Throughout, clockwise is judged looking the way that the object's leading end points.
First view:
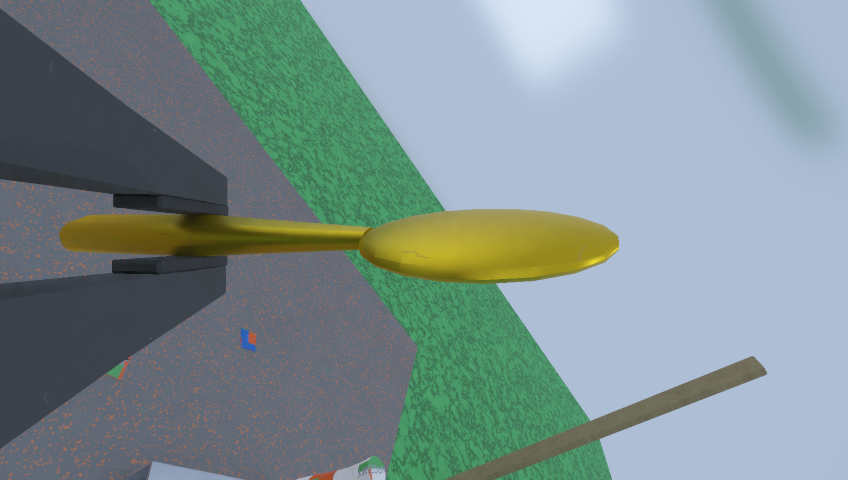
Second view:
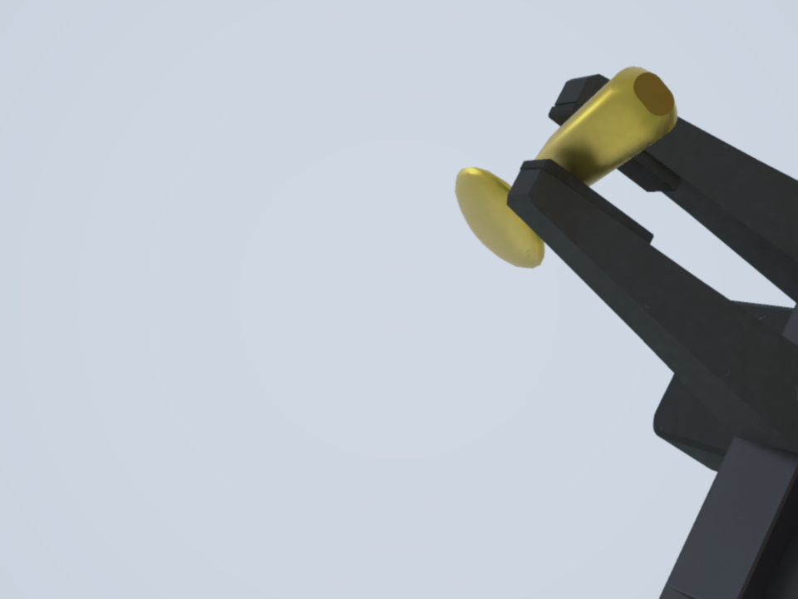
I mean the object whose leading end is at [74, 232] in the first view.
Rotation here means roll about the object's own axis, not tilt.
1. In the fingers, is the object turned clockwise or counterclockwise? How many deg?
Counterclockwise, 22 degrees
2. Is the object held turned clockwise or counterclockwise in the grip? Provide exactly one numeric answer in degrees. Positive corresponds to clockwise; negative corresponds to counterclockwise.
-22
